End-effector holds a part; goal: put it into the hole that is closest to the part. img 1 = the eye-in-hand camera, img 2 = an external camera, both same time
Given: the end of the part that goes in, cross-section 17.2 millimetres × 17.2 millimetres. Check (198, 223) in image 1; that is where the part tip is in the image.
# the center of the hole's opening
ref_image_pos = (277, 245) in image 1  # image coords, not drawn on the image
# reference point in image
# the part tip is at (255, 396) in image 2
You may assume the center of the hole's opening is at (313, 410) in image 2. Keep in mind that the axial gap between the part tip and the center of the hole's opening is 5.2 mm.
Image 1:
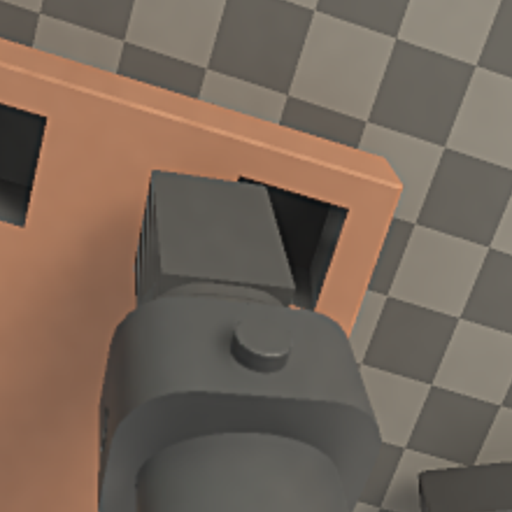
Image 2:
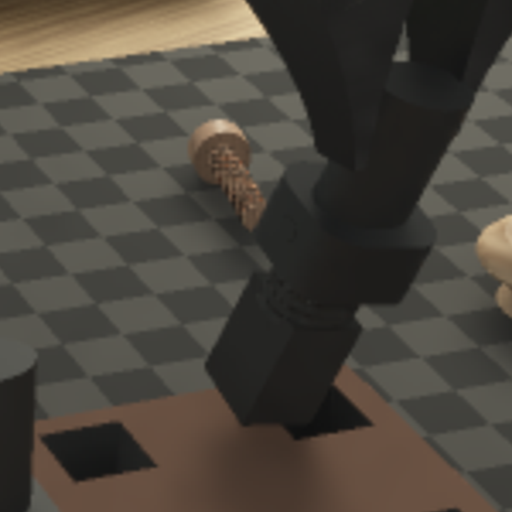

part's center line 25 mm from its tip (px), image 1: (214, 324)
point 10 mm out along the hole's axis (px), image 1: (277, 263)
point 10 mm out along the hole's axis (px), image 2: (317, 368)
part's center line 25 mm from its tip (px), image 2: (304, 306)
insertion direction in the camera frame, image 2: [0.00, 0.93, 0.38]
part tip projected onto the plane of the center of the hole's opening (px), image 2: (253, 418)
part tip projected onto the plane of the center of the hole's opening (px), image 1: (200, 215)
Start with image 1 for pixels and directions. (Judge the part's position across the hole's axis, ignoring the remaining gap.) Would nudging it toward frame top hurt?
Yes
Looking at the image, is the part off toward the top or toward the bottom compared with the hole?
It's off toward the top of the image.
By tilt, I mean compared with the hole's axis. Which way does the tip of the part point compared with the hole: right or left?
Left
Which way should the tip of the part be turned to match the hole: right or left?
Right
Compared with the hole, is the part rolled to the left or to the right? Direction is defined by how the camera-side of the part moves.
left
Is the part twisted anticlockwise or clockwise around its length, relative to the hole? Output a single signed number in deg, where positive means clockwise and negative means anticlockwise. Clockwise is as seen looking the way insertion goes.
-4
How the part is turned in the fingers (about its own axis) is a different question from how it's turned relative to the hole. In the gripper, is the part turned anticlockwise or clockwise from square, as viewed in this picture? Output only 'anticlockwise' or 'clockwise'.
clockwise
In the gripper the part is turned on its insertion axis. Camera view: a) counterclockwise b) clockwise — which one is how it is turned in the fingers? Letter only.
b
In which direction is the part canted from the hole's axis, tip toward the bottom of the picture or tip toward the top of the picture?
up
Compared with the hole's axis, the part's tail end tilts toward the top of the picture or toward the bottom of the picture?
down
